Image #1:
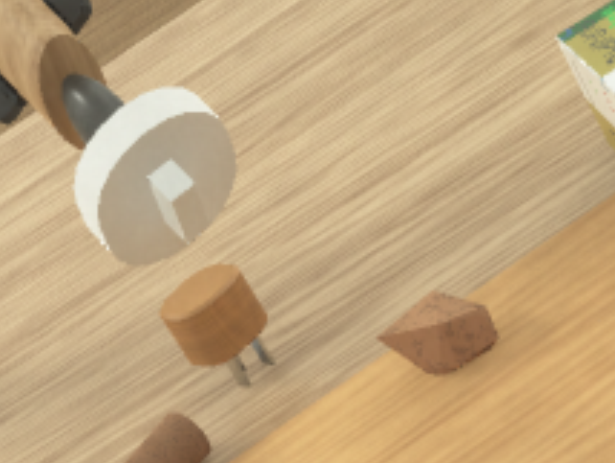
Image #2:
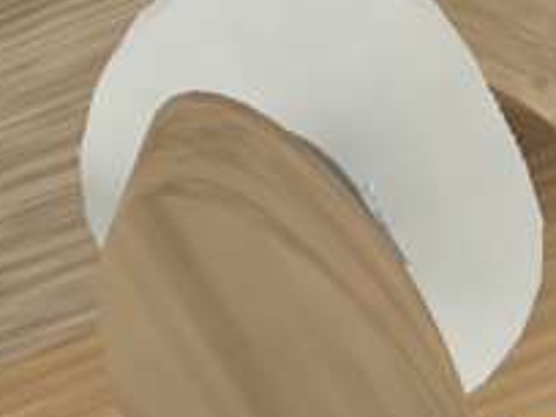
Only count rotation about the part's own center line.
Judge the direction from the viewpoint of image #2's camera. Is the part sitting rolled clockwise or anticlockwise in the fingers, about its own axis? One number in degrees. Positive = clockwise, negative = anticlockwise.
-27.1
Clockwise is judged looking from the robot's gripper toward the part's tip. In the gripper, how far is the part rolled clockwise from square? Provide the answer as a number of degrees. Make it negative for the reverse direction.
-27.1
